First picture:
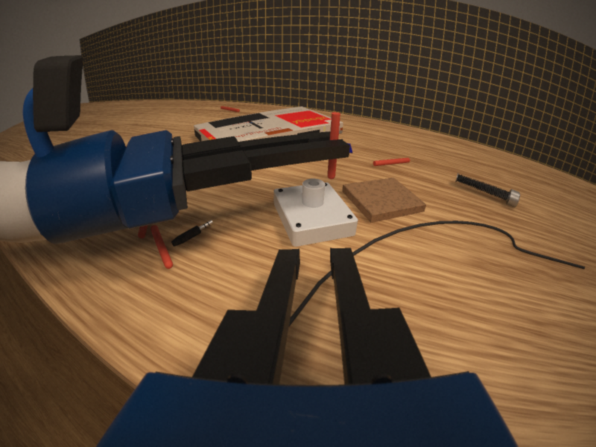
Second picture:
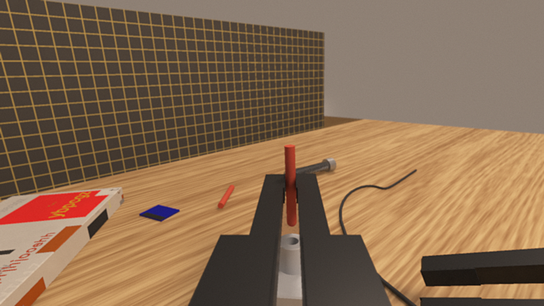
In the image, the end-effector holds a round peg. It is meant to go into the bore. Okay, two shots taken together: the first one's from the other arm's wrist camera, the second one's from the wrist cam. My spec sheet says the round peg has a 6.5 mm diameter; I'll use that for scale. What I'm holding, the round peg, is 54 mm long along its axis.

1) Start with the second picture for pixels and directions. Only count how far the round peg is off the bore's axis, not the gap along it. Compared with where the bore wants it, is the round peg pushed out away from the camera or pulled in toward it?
Pushed out
